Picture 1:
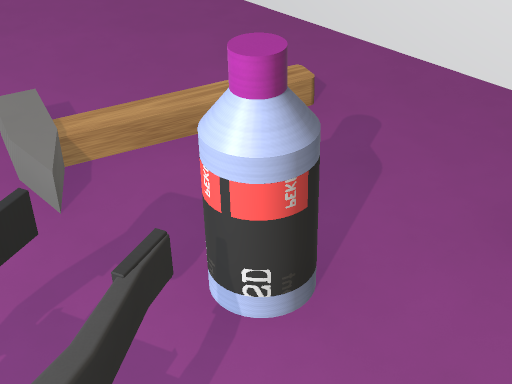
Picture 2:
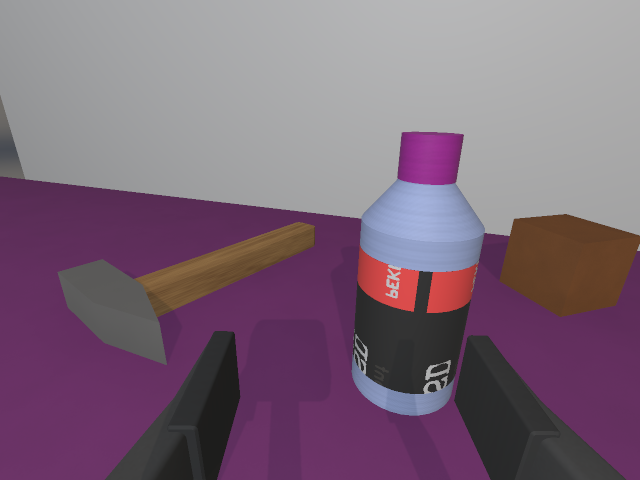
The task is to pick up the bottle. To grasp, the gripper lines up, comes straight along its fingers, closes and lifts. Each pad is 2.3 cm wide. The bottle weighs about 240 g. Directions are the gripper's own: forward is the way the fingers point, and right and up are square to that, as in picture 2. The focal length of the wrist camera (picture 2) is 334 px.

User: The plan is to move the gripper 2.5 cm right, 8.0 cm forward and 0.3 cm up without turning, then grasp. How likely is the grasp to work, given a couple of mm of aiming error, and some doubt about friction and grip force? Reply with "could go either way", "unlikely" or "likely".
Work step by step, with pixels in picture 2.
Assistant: Open fingertips: (320, 253) and (449, 255)
Their height above the table: 8.2 cm
Way in: a finger hits the bottle at (463, 296).
Answer: unlikely
